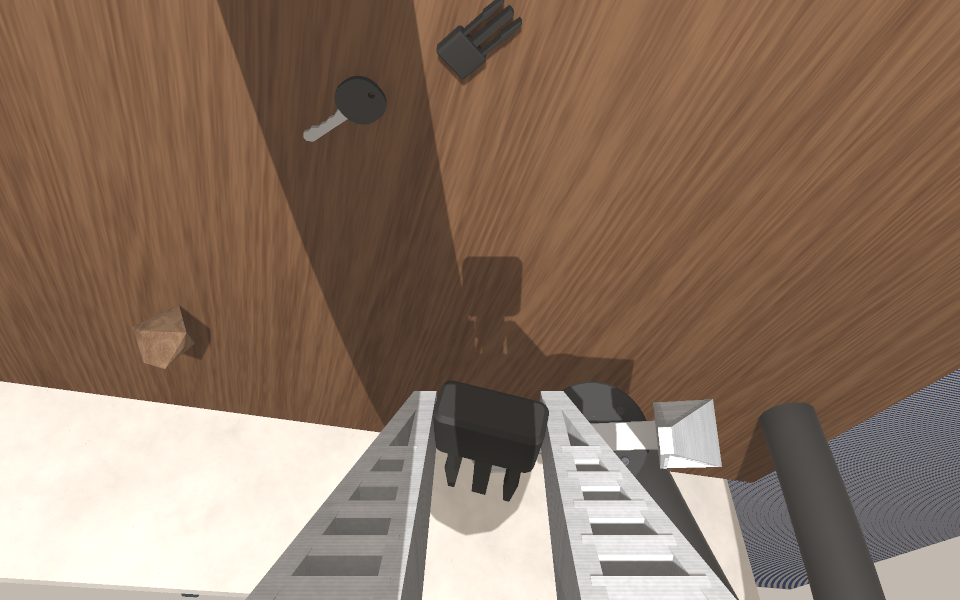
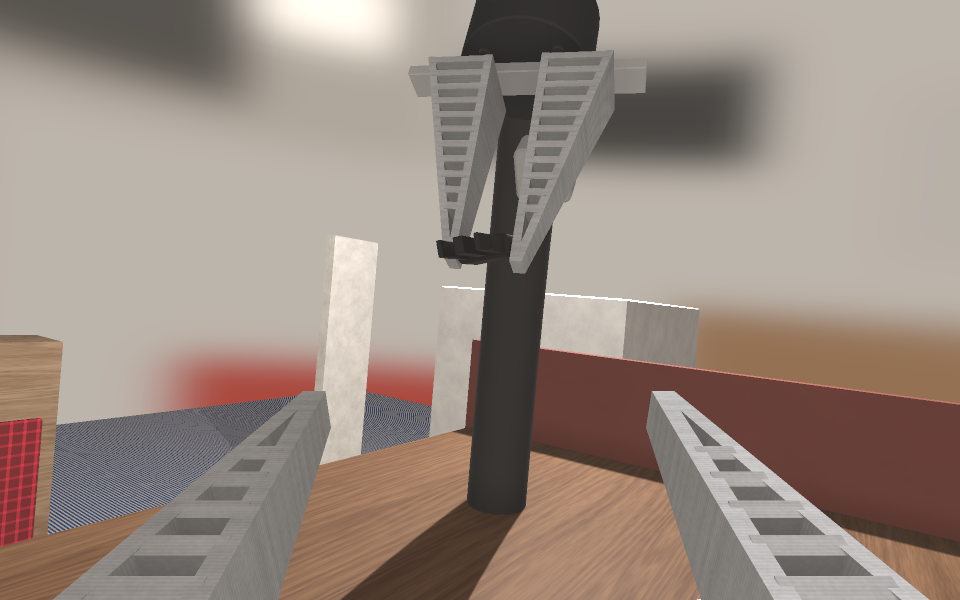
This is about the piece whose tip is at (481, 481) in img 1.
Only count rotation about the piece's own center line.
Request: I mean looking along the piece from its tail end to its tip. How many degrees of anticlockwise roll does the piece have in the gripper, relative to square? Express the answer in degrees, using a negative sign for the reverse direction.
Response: -14

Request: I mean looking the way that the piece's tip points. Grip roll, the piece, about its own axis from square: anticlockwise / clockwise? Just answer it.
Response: Clockwise

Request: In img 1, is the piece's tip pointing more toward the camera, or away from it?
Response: Away

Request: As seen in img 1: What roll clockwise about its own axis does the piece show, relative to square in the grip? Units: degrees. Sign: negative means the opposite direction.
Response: 14
